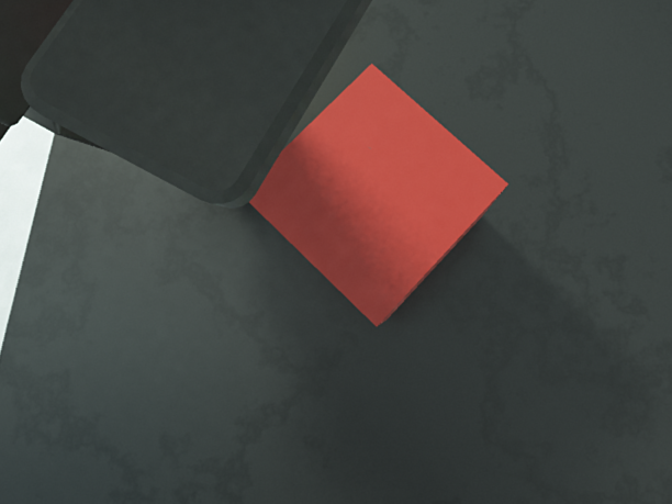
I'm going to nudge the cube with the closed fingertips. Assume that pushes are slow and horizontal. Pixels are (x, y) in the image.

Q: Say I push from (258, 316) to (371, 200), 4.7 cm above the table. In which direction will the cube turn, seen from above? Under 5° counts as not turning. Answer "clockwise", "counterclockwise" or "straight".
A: straight
